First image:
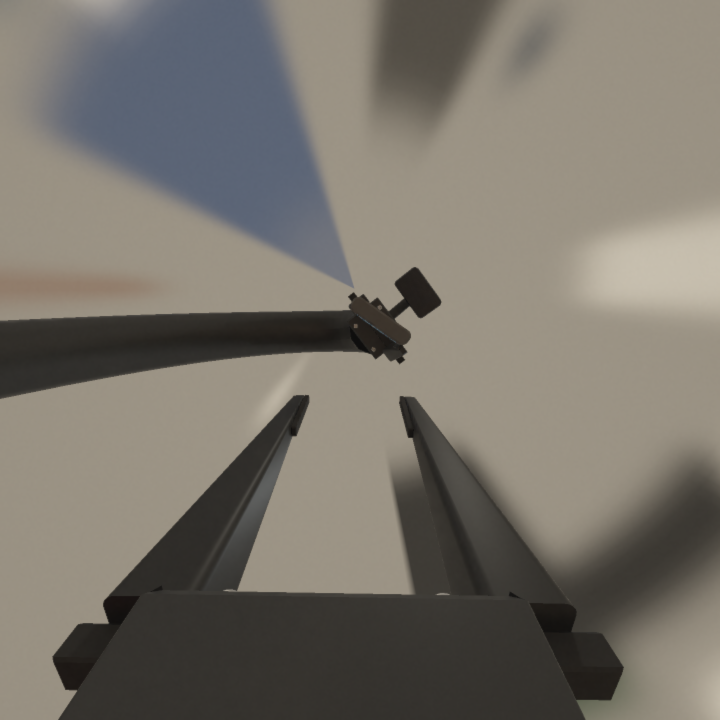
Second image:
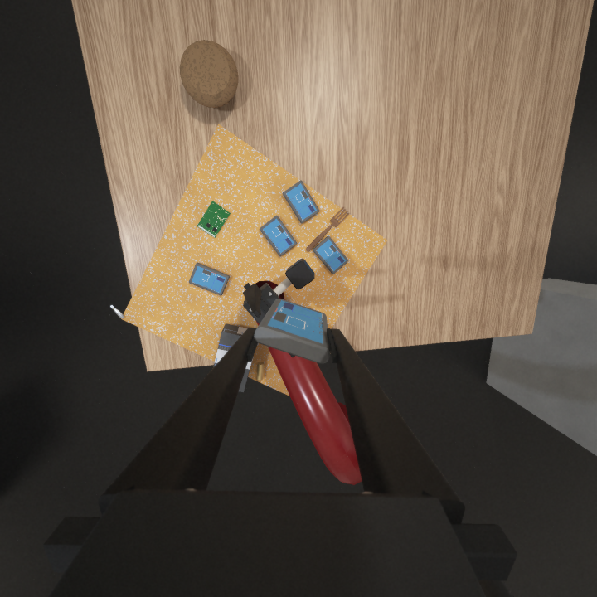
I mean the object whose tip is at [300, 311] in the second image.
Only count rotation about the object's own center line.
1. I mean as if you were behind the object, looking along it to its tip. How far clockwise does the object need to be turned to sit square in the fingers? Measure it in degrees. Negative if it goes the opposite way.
-17

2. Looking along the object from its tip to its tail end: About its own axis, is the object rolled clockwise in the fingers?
no

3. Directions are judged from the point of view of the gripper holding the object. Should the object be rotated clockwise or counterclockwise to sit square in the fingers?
counterclockwise

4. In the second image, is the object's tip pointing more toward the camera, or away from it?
away

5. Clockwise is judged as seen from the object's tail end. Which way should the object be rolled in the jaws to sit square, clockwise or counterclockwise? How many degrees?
17° counterclockwise
